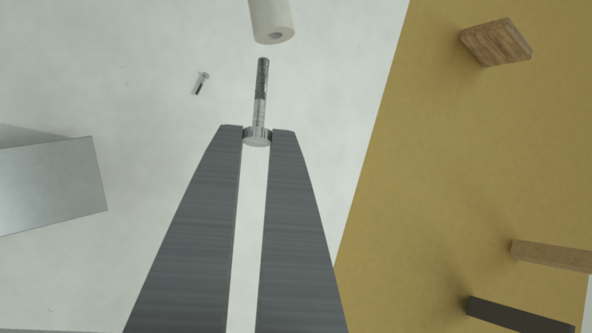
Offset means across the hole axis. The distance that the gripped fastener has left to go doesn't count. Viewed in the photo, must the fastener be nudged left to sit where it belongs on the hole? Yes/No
No

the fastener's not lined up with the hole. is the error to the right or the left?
to the left

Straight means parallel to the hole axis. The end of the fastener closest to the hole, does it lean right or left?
It leans right.

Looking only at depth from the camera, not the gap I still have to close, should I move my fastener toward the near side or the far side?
Toward the near side.

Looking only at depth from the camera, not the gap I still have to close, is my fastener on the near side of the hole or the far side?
It's on the far side.

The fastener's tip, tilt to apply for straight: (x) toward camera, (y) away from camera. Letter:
x

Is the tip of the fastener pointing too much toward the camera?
No
